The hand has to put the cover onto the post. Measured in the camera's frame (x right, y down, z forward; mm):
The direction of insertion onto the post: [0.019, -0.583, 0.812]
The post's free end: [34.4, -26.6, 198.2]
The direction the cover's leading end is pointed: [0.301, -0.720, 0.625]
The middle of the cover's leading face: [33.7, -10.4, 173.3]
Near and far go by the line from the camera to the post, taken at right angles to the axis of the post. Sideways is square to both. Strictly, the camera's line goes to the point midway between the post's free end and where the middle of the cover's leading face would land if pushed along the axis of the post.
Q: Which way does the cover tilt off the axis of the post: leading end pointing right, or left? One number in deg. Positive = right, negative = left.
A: 19.8
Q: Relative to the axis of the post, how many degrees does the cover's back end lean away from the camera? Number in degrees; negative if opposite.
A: 7.3
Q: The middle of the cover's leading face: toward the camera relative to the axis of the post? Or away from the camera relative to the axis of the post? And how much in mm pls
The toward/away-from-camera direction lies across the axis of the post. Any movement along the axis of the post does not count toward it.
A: Toward, 1.3 mm
